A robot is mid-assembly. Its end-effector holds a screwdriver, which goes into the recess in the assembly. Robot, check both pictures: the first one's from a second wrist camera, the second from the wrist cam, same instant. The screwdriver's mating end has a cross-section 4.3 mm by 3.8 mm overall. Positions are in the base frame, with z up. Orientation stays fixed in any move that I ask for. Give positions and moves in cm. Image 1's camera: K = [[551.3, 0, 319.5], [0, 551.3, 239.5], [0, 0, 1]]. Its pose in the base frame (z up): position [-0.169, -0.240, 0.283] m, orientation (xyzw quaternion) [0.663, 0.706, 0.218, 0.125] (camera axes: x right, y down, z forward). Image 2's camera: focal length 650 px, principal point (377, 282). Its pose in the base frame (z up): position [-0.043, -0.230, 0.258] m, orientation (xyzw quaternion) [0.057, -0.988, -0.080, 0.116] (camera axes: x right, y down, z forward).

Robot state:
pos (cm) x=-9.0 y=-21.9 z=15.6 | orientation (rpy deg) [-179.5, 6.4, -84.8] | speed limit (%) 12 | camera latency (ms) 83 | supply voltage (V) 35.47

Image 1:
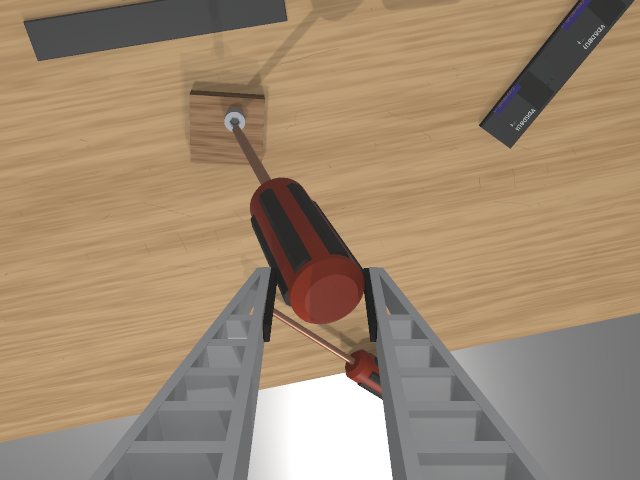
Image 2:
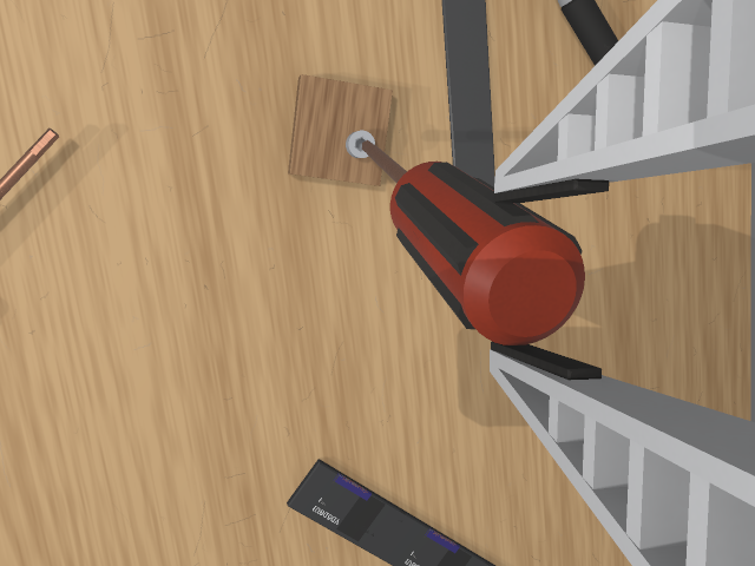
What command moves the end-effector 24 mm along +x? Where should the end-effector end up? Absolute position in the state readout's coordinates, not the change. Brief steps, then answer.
Now at x=-9.0 y=-21.9 z=15.6
Move by x=2.4 y=0.0 z=0.0
x: -9.0 + 2.4 = -6.6
y: -21.9 + 0.0 = -21.9
z: 15.6 + 0.0 = 15.6
So: x=-6.6 y=-21.9 z=15.6

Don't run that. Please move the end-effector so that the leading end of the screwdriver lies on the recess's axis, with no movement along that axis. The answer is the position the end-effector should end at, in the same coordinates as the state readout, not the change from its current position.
x=-9.0 y=-22.0 z=15.6
